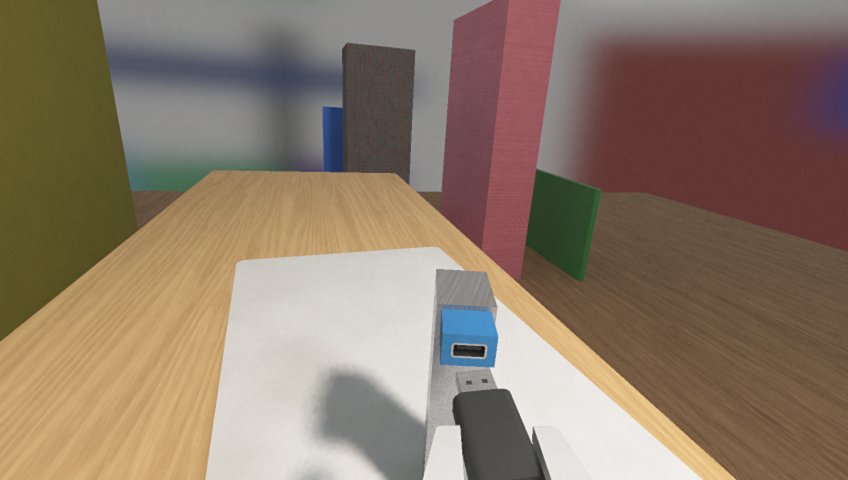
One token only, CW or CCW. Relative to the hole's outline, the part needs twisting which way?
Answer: CW
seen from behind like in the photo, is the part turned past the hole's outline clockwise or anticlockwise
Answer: anticlockwise
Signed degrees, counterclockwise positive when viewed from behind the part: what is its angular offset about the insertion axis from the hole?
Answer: +4
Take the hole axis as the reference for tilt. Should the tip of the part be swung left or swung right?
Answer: It should be swung right.
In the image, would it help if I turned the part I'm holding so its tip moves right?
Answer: Yes
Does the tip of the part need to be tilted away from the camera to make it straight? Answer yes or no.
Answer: yes
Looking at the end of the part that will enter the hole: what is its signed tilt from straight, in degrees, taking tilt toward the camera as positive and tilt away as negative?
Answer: 6°
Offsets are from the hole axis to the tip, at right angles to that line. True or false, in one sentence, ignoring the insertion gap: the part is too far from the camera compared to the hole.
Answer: False, it is not too far from the camera.
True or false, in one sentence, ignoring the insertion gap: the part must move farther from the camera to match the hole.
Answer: True, it must move farther from the camera.
